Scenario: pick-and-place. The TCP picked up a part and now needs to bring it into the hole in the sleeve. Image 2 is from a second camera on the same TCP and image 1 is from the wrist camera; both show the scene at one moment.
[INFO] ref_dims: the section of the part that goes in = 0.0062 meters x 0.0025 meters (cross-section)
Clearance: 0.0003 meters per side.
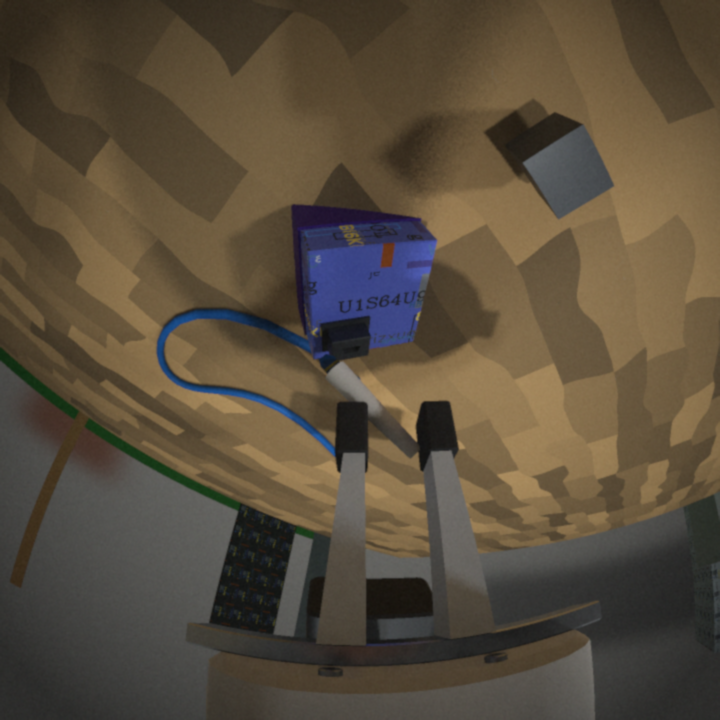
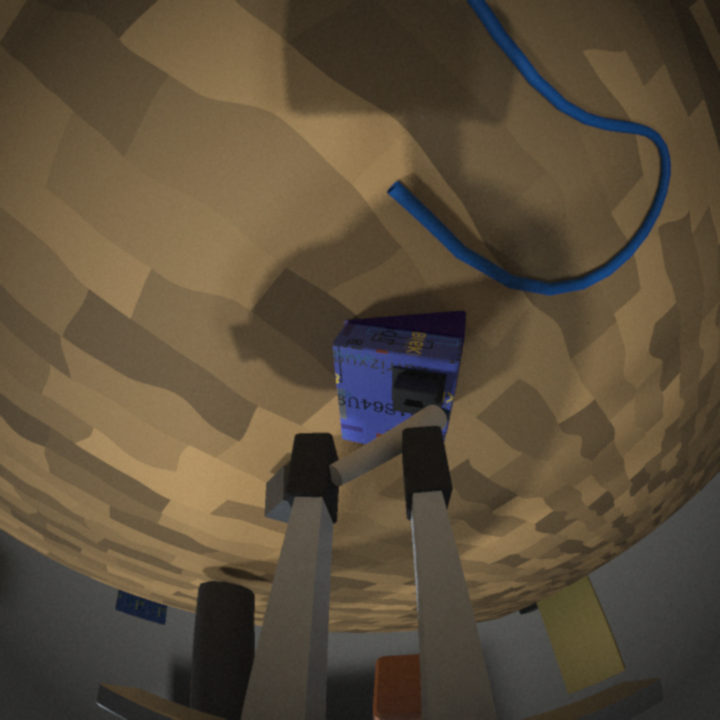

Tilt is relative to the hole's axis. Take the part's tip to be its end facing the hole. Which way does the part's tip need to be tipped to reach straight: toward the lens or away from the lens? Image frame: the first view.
Away from the lens, by 21°.
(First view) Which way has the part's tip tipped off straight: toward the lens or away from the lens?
Toward the lens, by 21°.
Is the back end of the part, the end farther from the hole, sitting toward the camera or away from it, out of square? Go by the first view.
Away from it
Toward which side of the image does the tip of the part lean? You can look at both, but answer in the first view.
Left
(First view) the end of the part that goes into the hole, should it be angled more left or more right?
right
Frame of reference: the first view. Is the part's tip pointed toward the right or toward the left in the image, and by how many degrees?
Toward the left, 25°
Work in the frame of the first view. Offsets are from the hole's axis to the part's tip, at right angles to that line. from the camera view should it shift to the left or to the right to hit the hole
to the right
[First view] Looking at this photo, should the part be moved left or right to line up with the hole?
It should be moved right.
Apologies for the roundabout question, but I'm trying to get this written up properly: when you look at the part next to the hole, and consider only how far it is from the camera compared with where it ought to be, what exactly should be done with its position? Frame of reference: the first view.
Move it farther from the camera
